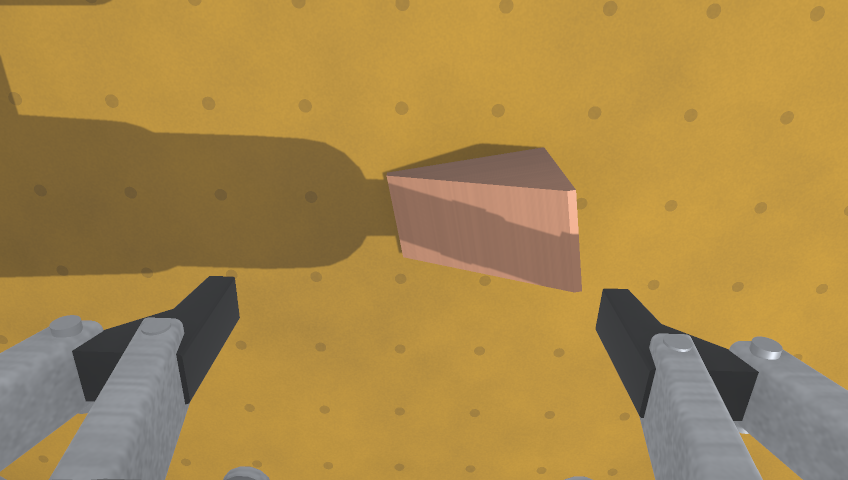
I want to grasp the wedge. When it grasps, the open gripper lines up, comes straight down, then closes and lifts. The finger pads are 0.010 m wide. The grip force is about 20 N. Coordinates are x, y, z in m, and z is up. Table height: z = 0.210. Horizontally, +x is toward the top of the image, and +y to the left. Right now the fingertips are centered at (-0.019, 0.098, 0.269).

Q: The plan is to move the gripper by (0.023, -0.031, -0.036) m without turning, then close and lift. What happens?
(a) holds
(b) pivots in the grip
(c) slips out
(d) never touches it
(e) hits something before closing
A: c
